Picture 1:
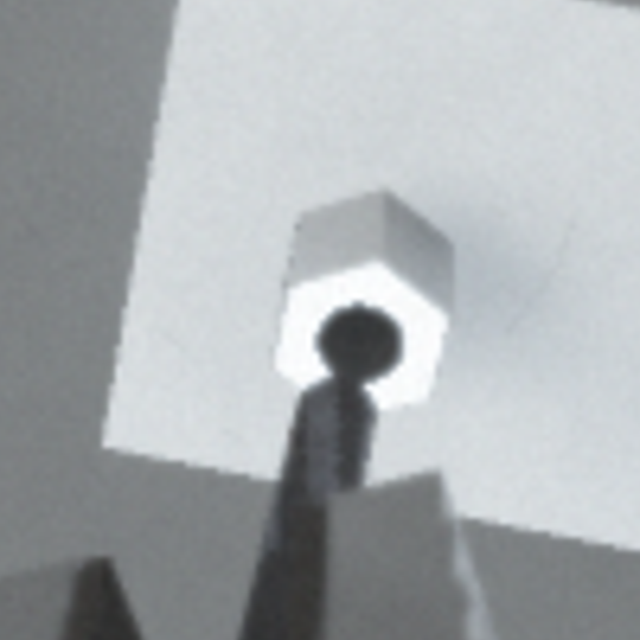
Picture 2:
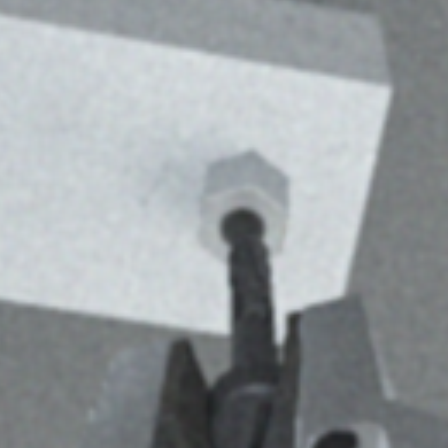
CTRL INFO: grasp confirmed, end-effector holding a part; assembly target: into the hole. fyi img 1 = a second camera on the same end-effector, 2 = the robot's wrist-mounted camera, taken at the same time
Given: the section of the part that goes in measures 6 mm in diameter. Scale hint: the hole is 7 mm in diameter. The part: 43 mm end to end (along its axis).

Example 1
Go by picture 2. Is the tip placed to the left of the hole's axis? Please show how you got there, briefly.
Tip at (248, 254), hole at (242, 229)
Gap along the axis ≈ 8.9 mm
Pushed straight in, it lands at (250, 225)
Its miss has a component of 8.0 px to the right
Scale that way ≈ 6.95 px/mm
Offset = 8.0 / 6.95 = 1.2 mm
Final answer: no
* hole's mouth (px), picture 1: (360, 343)
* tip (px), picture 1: (337, 408)
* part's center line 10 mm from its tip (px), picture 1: (321, 481)
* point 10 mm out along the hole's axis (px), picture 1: (354, 408)
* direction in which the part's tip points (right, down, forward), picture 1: [0.09, -0.49, 0.87]
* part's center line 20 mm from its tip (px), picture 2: (253, 326)
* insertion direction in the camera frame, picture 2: [-0.03, -0.46, 0.89]
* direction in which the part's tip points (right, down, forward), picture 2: [-0.09, -0.44, 0.89]
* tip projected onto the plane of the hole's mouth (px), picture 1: (344, 350)

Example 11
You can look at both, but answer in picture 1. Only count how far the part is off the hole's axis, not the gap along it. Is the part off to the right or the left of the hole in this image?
The left

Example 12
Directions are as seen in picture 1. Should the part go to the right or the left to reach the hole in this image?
The right
